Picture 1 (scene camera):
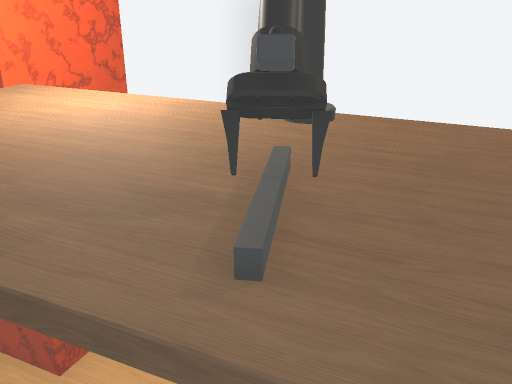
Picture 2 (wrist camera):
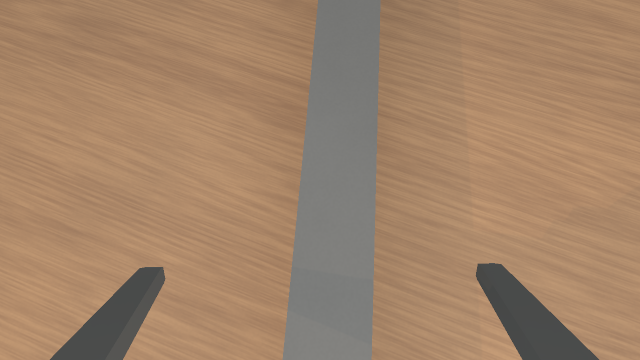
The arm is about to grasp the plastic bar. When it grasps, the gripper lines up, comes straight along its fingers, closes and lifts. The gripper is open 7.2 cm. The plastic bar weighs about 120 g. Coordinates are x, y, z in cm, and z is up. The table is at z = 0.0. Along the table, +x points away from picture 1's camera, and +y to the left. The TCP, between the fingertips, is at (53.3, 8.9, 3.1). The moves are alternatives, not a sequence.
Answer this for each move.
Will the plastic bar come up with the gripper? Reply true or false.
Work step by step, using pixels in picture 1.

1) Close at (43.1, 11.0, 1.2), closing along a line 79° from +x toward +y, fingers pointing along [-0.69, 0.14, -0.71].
Open fingertips: (205, 240) and (297, 248)
Their height above the table: 1.2 cm
Way in: clear.
The fingers overlap it by 2.2 cm from their tips.
Width at the pads: 2.0 cm
Once gripped, the pads press on it head-on.
Weight: about 120 g
Center of mass: (269, 196)
The pads can hold that.
Answer: true

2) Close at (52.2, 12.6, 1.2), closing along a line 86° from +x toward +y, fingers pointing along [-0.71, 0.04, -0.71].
Open fingertips: (197, 197) and (273, 199)
Their height above the table: 1.2 cm
Way in: a finger hits the plastic bar at (278, 179).
Answer: false
